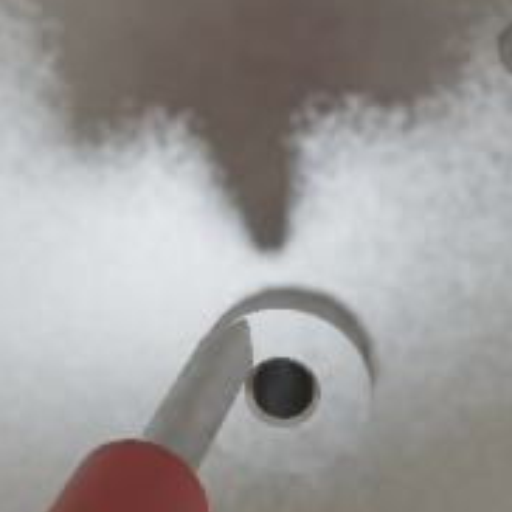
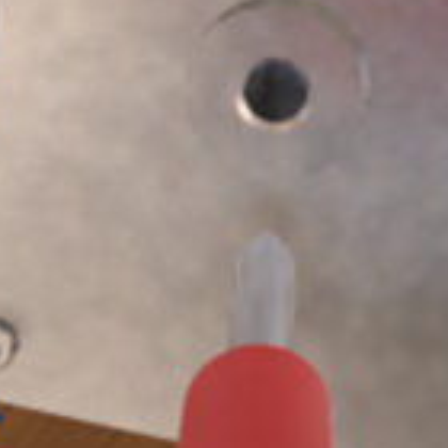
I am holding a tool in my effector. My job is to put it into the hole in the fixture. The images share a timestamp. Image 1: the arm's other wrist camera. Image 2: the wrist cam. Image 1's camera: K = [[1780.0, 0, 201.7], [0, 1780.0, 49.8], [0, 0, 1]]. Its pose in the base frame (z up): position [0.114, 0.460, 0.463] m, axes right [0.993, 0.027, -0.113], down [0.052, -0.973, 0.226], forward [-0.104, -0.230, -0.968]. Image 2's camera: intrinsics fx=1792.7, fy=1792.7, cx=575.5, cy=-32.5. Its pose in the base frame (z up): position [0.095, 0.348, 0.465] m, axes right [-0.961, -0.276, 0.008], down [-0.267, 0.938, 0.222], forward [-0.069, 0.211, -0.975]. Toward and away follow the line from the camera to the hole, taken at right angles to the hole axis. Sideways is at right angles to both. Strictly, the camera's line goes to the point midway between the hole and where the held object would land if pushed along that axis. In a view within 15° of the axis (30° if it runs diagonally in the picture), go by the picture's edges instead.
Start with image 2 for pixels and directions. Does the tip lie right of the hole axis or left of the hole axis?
right

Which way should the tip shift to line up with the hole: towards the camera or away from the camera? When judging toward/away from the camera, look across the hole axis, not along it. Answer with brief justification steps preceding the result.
Image 2: tip at (267, 233), hole at (273, 94)
Image 1: tip at (244, 321), hole at (282, 392)
Let g be the gap along the axis, d the offset away from image 2's camera, and s the offset to the right in image 2
s ≈ 4.4 mm
In image 2 it looks 10.1 mm out along the axis: 0.33 g + 0.94 d - 0.04 s = 10.1
In image 1 it looks -5.0 mm out along the axis: 0.41 g - 0.91 d - 0.06 s = -5.0
Solving: g = 7.1 mm, d = 8.4 mm
So: towards

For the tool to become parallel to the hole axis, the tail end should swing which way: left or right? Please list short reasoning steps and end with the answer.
Tip at (267, 233)
30 mm back along its center line: (256, 406)
If it were straight, that would be at (192, 404)
The difference has a component of 58.9 px right
At about 15.56 px/mm, that's 58.9 / 15.56 = 3.8 mm
Its tail end leans asin(3.8 / 30) = 7° that way, so its tip points left
So: left
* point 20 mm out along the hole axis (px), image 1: (263, 503)
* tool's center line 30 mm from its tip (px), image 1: (141, 501)
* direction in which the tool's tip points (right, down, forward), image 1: [0.25, -0.24, 0.94]
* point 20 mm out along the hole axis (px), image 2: (230, 175)
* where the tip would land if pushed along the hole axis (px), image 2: (280, 202)
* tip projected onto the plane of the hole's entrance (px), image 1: (252, 290)

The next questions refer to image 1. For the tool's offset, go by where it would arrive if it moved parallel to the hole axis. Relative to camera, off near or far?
Near

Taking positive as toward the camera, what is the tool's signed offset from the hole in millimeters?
+8.5 mm

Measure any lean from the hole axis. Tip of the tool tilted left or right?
Right

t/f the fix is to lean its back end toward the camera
true

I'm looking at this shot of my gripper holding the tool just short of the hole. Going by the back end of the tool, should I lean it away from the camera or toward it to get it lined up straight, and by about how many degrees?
Toward the camera, 3°
